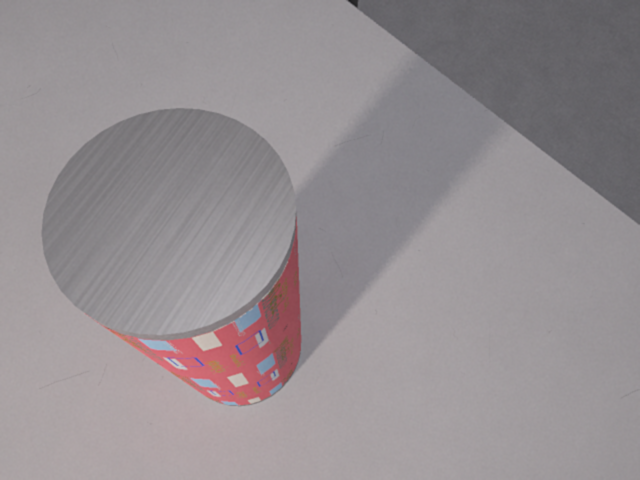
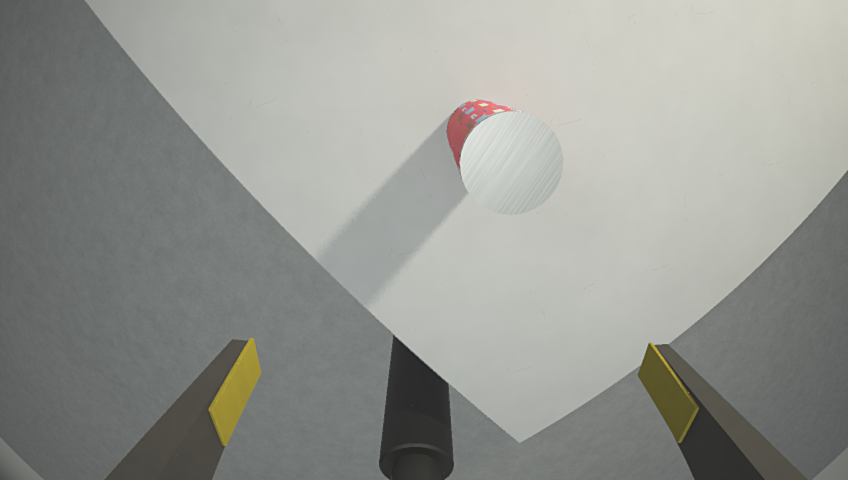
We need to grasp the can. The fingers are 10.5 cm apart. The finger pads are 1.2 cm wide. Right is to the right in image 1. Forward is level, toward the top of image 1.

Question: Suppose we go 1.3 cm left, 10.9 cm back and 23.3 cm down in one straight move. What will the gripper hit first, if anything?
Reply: Nothing
